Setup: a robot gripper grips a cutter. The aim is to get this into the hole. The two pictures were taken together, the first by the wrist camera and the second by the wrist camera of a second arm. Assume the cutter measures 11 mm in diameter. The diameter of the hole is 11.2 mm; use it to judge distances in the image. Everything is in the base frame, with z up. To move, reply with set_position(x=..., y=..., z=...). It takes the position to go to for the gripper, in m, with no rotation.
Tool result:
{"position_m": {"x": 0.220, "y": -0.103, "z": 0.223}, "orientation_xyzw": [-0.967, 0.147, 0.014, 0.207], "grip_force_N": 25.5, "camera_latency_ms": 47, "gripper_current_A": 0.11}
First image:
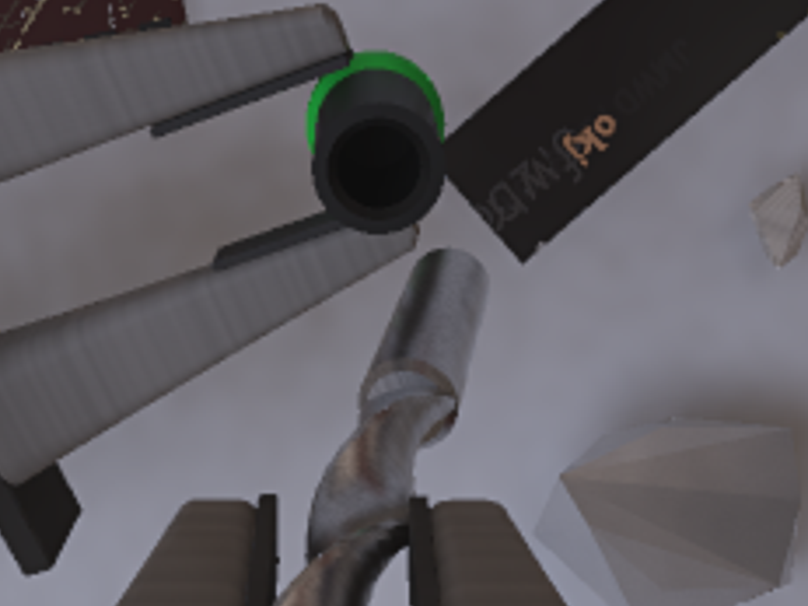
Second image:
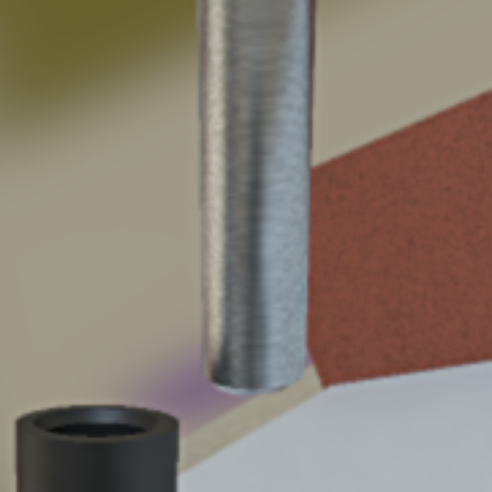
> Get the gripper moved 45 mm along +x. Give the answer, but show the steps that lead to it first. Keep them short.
Now at {"x": 0.220, "y": -0.103, "z": 0.223}
Move by {"x": 0.045, "y": 0.000, "z": 0.000}
x: 0.220 + 0.045 = 0.265
y: -0.103 + 0.000 = -0.103
z: 0.223 + 0.000 = 0.223
=> set_position(x=0.265, y=-0.103, z=0.223)
